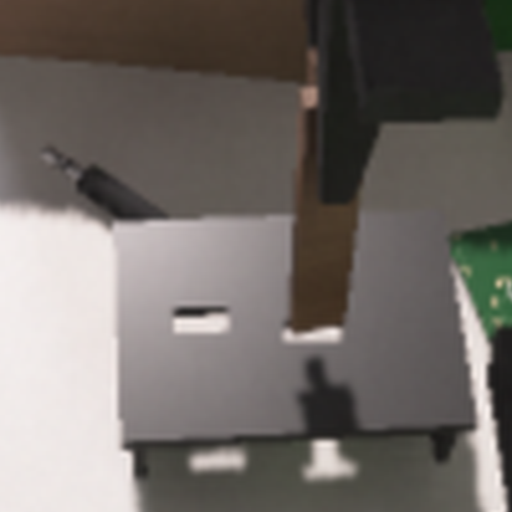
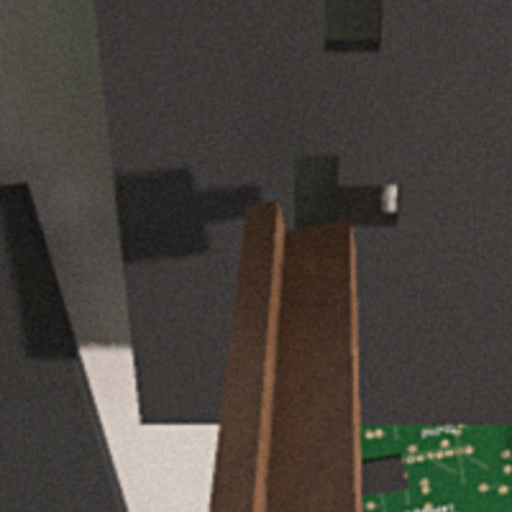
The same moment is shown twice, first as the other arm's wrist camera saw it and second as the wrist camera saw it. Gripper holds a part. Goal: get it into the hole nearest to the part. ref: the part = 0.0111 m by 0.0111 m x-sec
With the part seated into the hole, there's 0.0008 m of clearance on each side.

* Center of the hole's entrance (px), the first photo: (311, 314)
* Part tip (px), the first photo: (311, 307)
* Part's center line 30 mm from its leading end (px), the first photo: (317, 228)
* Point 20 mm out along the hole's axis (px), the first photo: (319, 264)
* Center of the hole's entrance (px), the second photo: (346, 205)
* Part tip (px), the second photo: (304, 243)
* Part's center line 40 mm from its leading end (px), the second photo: (295, 451)
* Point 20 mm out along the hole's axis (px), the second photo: (352, 292)
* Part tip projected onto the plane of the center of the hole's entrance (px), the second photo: (303, 194)
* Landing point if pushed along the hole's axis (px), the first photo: (307, 336)

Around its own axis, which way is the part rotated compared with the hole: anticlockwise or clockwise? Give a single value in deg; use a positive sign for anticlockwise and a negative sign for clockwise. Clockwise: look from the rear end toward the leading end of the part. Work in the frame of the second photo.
11

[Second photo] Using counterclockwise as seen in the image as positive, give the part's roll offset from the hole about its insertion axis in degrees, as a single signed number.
11

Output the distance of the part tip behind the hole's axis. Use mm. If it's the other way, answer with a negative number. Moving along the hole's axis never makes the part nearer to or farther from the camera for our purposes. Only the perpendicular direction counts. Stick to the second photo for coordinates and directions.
-2

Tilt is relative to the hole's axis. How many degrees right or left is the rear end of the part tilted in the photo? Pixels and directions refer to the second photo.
2° left.

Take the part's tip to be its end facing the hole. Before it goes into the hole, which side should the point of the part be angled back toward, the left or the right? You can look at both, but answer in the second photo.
It should be angled back toward the left.

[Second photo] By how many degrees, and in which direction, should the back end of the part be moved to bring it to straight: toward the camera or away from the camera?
2°, away from the camera

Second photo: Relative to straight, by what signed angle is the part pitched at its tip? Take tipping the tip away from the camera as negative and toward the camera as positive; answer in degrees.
-2°
